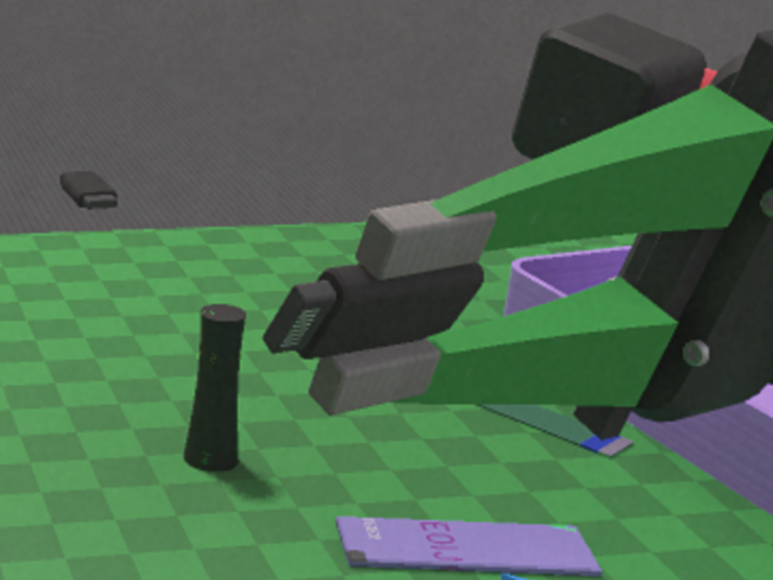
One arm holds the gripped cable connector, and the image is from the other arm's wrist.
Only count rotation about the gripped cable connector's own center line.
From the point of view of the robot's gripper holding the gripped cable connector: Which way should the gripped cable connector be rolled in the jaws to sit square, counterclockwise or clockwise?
Clockwise
